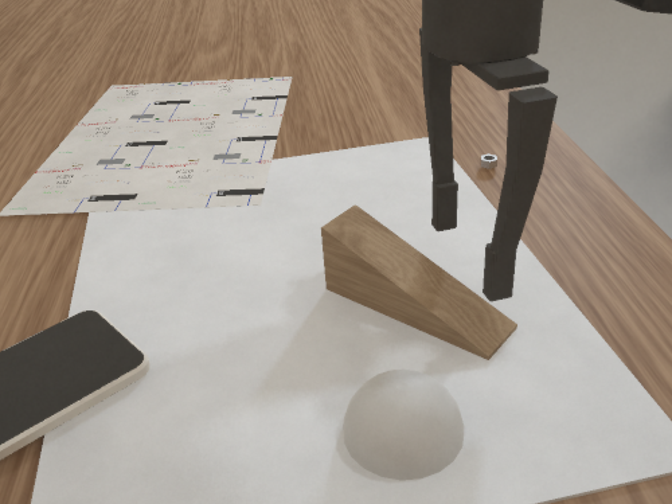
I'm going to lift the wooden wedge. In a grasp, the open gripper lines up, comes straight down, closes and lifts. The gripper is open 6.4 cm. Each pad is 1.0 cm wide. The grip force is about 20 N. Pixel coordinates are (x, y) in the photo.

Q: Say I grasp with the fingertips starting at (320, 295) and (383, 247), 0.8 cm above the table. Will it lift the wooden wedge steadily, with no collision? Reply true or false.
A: true
